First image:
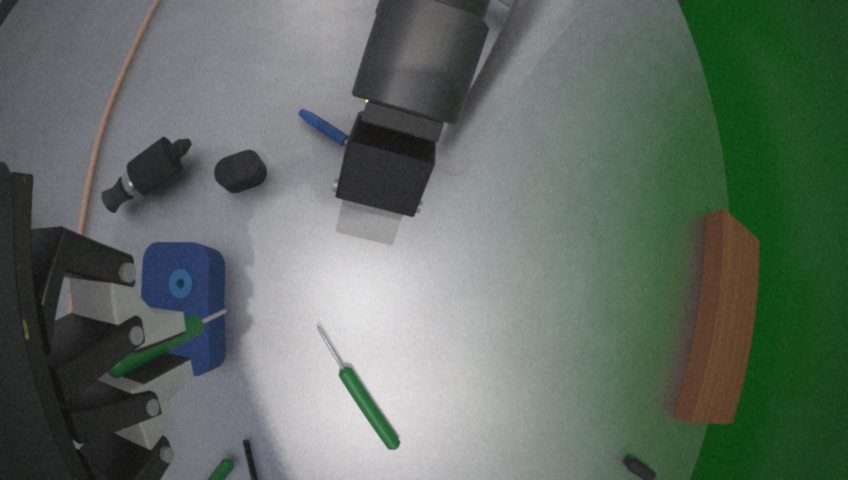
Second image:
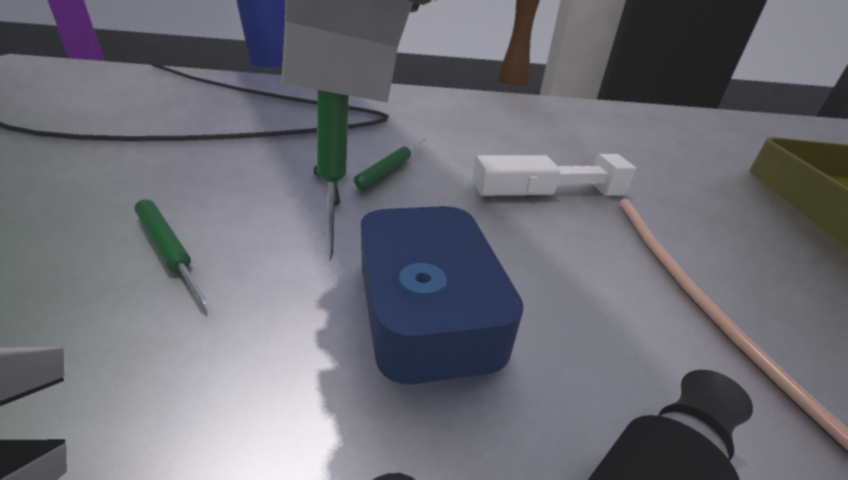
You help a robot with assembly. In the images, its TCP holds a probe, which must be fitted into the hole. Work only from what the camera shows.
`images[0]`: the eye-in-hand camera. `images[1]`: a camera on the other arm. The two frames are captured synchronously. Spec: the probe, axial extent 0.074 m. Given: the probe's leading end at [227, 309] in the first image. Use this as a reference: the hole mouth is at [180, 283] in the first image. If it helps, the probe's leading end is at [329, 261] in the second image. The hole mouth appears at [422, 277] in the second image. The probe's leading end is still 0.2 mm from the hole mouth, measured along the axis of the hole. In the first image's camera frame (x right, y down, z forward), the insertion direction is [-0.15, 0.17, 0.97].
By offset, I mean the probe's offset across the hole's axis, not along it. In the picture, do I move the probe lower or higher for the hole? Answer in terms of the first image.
Move it higher in the picture.

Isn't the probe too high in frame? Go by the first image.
No

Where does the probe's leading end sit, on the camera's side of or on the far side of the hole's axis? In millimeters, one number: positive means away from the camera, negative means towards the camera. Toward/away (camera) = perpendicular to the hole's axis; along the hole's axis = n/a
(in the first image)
-25

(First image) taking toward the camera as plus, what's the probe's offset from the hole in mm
+25 mm

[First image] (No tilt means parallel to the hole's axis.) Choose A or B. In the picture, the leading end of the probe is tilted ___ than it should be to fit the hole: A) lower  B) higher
B

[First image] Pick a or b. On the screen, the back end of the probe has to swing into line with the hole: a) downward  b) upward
b

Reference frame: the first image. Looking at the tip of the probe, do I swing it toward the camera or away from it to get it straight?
Away

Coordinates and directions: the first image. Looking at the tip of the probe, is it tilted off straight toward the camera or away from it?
Toward
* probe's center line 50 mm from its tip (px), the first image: [158, 342]
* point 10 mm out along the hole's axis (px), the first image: [169, 282]
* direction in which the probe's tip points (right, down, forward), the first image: [-0.07, -0.01, 1.00]
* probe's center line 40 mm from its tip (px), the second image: [332, 121]
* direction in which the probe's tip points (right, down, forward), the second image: [-0.10, 0.92, 0.38]
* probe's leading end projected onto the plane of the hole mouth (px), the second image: [330, 262]
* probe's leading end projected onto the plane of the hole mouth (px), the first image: [227, 309]
